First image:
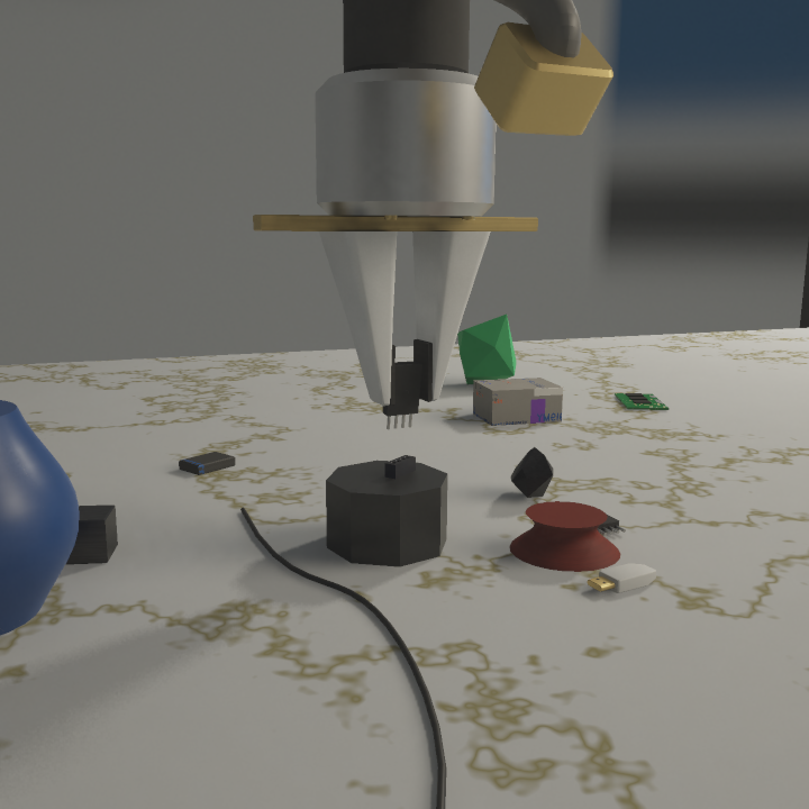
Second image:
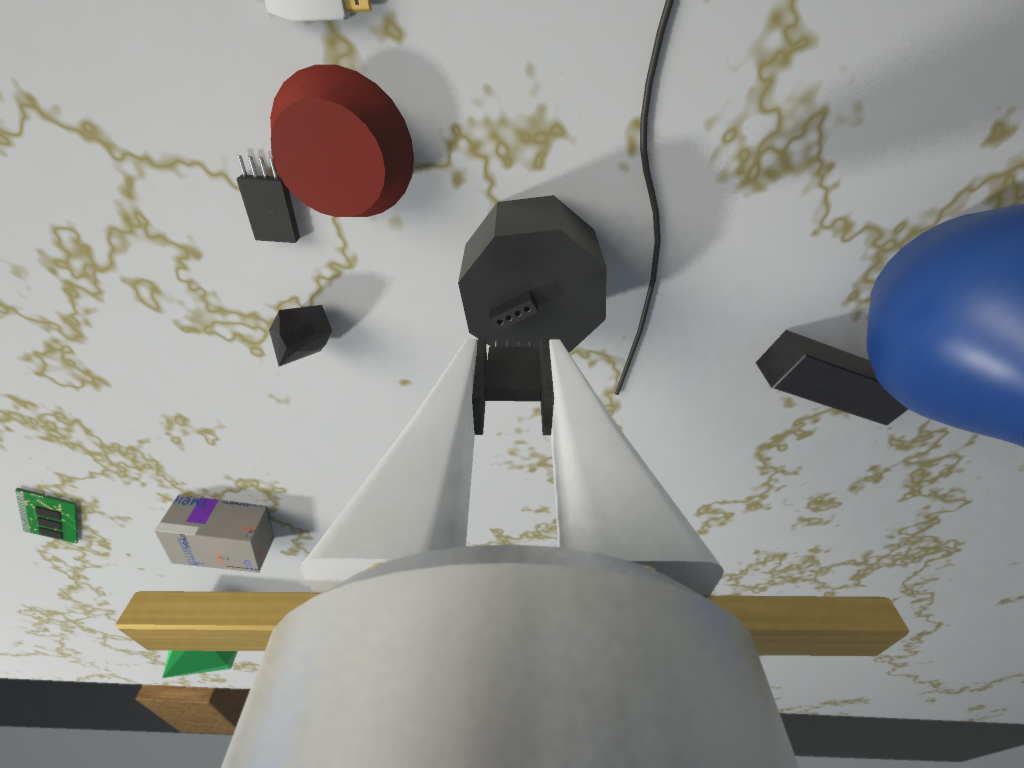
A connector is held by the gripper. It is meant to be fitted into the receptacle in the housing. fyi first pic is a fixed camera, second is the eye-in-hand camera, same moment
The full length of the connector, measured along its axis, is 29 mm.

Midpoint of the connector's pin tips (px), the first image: (399, 427)
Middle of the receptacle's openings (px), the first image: (400, 459)
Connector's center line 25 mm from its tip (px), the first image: (403, 372)
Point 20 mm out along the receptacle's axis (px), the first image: (400, 414)
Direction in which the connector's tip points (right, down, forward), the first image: [-0.08, 0.95, 0.32]
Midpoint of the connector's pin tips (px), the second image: (514, 342)
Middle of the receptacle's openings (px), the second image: (513, 316)
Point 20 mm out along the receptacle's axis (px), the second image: (513, 351)
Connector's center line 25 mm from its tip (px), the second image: (512, 386)
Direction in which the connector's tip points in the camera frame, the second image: [0.02, -0.55, 0.84]
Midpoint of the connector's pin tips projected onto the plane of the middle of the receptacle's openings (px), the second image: (514, 317)
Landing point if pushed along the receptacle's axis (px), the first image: (398, 459)
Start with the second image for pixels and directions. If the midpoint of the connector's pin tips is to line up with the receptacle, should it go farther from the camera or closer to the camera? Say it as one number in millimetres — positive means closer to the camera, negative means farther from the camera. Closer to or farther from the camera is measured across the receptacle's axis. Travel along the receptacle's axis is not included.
0.7
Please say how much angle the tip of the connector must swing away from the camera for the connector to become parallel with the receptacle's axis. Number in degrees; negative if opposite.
-8
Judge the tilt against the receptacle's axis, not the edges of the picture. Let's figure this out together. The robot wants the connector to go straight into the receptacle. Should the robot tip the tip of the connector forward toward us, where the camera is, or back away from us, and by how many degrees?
Forward toward us, 8 degrees.
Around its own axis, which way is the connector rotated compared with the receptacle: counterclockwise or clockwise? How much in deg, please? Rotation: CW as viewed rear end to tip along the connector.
Clockwise, 30°
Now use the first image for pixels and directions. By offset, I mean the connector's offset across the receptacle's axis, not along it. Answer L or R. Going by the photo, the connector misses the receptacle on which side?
L
